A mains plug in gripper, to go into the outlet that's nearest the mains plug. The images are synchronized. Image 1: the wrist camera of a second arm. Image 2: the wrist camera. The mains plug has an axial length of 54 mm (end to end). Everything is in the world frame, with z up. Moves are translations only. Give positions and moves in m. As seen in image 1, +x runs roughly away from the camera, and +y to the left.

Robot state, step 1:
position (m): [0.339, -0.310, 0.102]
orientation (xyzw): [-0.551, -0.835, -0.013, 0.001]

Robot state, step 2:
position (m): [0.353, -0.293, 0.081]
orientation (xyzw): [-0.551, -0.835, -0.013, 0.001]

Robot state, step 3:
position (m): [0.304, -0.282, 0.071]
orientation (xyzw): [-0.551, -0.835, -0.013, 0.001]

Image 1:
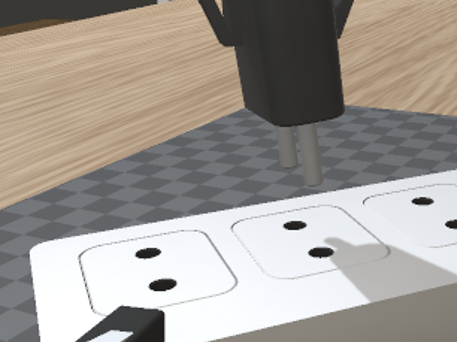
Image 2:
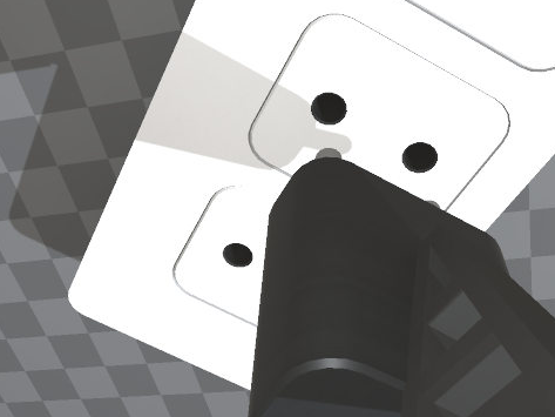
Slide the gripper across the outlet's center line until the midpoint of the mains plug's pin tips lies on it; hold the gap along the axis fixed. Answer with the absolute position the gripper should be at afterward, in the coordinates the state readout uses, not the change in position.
[0.303, -0.283, 0.071]
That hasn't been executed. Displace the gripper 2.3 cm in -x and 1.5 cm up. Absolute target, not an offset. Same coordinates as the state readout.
[0.281, -0.282, 0.086]
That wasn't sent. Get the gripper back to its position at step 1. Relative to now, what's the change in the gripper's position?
[0.035, -0.028, 0.031]
